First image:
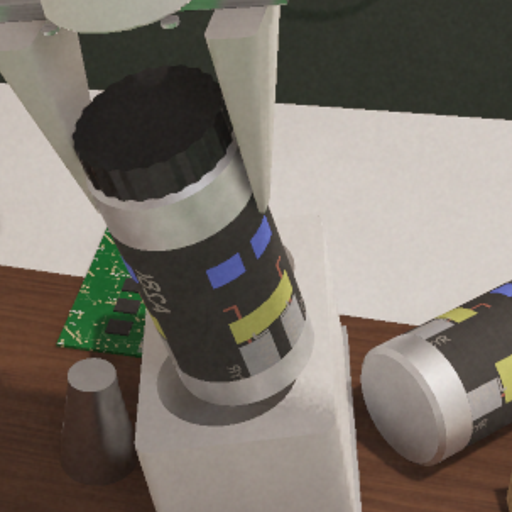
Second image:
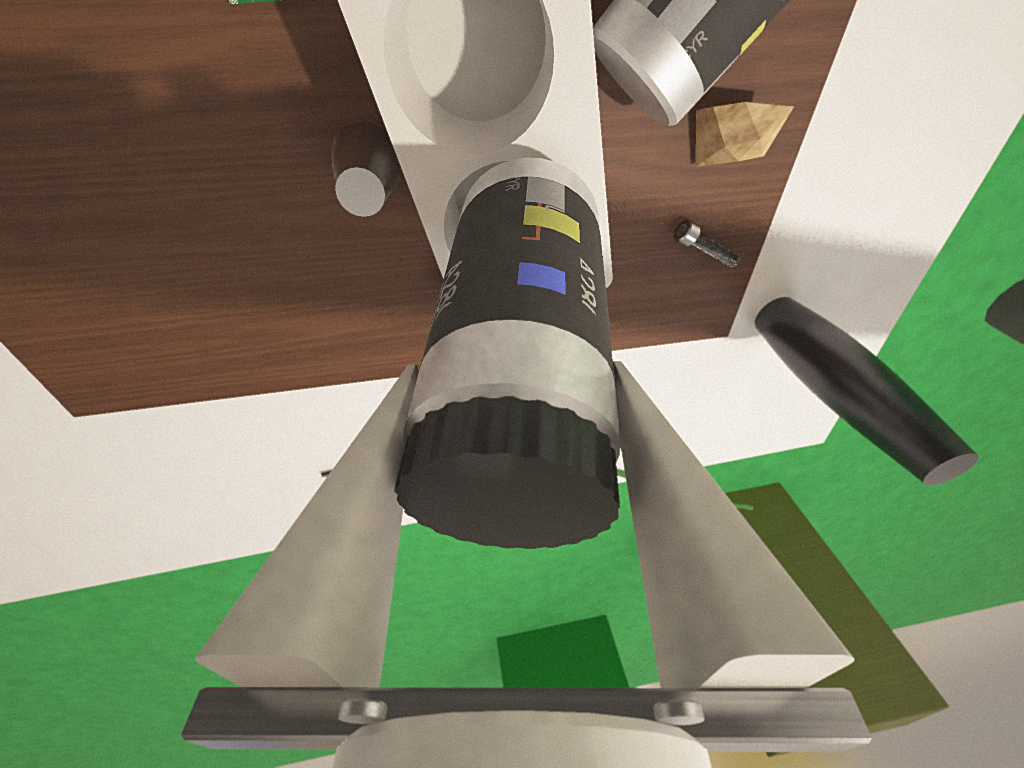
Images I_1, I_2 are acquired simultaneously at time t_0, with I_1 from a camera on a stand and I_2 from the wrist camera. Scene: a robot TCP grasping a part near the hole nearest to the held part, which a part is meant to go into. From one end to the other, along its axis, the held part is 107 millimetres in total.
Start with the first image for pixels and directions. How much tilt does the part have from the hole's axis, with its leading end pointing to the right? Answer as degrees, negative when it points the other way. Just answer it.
+7
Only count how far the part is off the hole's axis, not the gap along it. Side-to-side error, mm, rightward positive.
8.3 mm
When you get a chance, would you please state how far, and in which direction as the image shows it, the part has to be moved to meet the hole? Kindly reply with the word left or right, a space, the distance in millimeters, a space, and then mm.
left 8.3 mm
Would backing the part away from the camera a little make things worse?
Yes
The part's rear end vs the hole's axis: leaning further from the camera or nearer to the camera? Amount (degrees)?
nearer, 5°
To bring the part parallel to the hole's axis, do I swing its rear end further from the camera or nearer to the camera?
further
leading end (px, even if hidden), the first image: (246, 352)
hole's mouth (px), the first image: (227, 373)
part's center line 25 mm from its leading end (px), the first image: (226, 304)
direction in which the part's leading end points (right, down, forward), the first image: [0.32, 0.67, 0.67]
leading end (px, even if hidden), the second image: (529, 224)
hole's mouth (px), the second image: (510, 232)
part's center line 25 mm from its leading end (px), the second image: (525, 267)
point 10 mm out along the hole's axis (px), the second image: (510, 244)
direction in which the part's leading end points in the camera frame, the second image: [0.08, -0.78, 0.62]
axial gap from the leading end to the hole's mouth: 5.3 mm
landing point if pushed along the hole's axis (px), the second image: (528, 218)
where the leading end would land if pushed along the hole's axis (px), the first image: (249, 363)
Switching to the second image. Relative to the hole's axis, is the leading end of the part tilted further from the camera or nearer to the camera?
nearer
